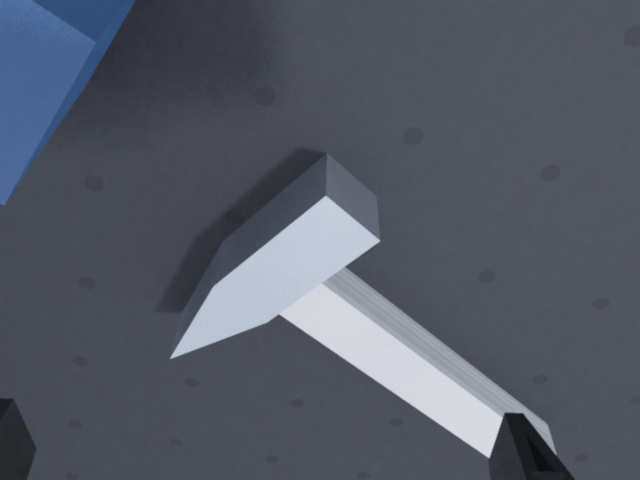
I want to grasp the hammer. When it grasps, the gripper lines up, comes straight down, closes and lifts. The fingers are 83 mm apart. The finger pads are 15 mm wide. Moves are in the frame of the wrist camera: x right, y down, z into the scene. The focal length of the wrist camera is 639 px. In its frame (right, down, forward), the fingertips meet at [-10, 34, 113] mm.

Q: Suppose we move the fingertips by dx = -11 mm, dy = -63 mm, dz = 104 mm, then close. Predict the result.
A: It slips out as the fingers close.

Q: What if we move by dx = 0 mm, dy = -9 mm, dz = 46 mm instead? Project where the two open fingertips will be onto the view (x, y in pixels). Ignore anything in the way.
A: [111, 333] and [444, 343]
